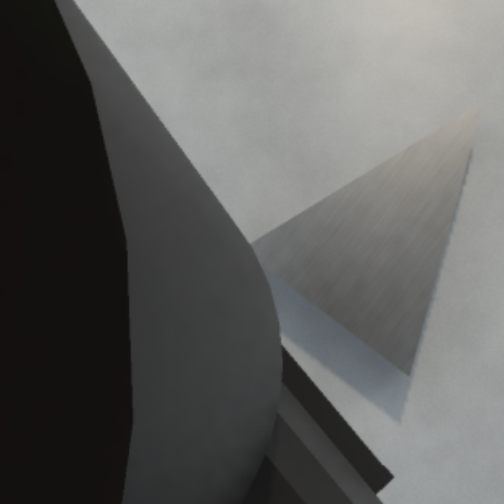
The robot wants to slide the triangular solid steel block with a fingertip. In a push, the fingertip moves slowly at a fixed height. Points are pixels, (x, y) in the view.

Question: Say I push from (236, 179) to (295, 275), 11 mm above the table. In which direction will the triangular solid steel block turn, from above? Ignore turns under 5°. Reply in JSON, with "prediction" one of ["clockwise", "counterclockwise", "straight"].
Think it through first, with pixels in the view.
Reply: In the view, it goes mostly down.
The center of mass is at (378, 243).
The push's line passes left of the center of mass.
Pushing down, left of the center of mass, turns it counterclockwise.
Answer: {"prediction": "counterclockwise"}
